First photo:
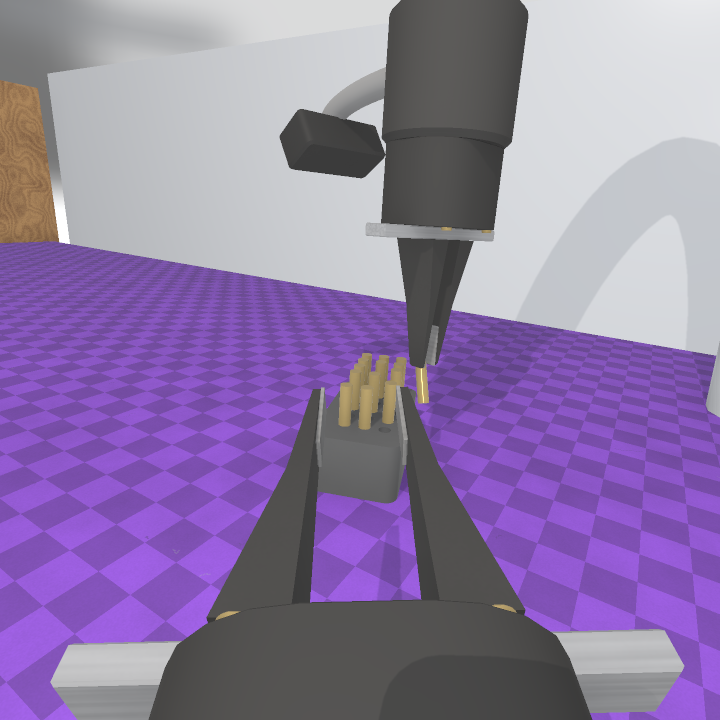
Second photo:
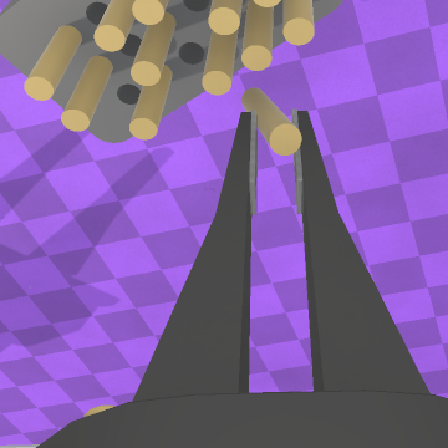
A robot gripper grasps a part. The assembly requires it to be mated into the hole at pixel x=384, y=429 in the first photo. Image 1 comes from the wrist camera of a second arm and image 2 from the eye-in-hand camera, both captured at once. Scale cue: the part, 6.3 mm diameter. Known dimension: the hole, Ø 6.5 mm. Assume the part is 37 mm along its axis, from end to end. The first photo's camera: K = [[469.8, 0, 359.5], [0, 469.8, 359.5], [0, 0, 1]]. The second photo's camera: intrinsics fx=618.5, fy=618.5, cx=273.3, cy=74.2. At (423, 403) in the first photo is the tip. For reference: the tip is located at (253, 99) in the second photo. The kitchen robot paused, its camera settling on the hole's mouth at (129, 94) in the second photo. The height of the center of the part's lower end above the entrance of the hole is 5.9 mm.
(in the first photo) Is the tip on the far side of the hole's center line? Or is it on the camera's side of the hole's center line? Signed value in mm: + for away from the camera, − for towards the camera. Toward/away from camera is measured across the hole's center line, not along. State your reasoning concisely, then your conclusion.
The first photo: tip at (423, 403), hole at (384, 429)
The second photo: tip at (253, 99), hole at (129, 94)
Let g be the gap along the axis, d the offset away from the first photo's camera, and s the offset to the right in the first photo
s ≈ 19.4 mm
In the first photo it looks 16.8 mm out along the axis: 0.89 g + 0.45 d - 0.02 s = 16.8
In the second photo it looks -8.5 mm out along the axis: 0.61 g - 0.71 d + 0.35 s = -8.5
Solving: g = 5.9 mm, d = 26.6 mm
Answer: 26.6
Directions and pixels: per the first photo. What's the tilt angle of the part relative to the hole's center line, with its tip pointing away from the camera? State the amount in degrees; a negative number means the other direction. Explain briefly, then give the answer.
If it were straight, the part would be seen about 67° from end-on
It's seen about 92° from end-on
Its tail end leans 92 - 67 = 25° away from the camera, so its tip points towards the camera
Answer: -25
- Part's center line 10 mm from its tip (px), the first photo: (422, 385)
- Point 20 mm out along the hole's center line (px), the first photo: (387, 394)
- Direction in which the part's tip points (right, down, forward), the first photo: [0.05, 0.99, -0.13]
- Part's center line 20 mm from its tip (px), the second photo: (268, 118)
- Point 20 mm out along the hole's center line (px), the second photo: (111, 144)
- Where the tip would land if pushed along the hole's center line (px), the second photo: (254, 86)
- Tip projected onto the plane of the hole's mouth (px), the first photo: (422, 412)
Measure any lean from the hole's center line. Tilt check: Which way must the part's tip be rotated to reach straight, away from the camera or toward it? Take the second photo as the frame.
The tip must be rotated 26° toward the camera.
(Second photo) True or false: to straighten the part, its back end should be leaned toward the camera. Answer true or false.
false
